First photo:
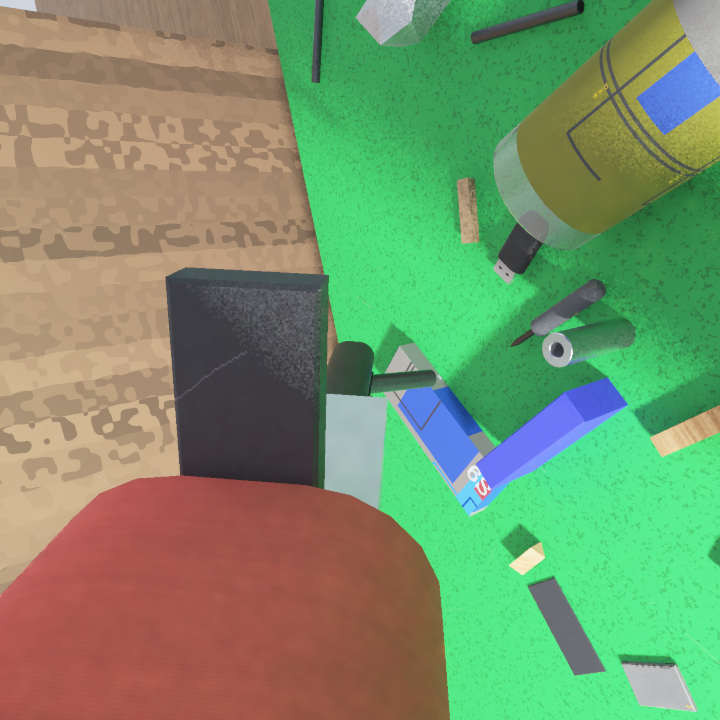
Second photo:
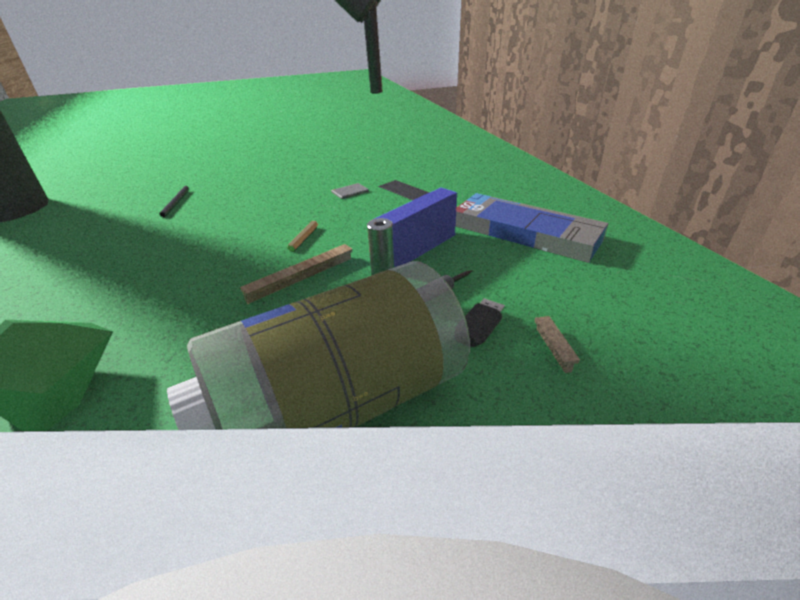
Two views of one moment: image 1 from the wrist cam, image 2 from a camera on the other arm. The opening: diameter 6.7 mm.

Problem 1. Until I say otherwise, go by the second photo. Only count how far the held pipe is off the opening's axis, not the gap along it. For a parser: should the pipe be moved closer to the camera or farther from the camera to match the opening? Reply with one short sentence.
It should be moved farther from the camera.

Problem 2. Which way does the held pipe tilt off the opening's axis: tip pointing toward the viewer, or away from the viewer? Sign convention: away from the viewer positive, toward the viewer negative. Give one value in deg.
7.2

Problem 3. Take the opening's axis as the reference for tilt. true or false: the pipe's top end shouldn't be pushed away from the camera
false

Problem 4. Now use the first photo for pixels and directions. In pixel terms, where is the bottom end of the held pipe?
(430, 378)

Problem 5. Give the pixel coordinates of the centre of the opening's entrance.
(556, 350)

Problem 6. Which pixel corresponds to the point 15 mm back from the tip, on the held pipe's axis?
(400, 381)

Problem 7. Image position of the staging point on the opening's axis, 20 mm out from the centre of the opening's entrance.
(527, 357)

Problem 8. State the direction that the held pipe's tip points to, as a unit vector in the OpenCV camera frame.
[0.78, -0.05, 0.62]

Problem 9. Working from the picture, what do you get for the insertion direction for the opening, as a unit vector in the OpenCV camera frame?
[0.80, -0.17, 0.57]

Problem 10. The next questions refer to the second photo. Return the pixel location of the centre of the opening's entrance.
(379, 223)

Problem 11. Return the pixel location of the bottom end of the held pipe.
(376, 91)

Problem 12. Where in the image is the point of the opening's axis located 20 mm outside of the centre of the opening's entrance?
(377, 192)

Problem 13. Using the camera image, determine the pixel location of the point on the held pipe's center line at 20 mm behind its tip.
(372, 47)

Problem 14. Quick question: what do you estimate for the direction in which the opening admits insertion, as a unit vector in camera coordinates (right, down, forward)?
[0.03, 0.81, 0.59]

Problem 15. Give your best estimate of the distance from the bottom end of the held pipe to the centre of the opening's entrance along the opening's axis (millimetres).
74

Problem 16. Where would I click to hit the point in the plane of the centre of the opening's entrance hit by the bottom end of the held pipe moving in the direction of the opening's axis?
(383, 224)

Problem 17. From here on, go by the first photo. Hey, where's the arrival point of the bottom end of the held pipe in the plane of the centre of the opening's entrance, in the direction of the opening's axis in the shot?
(551, 346)
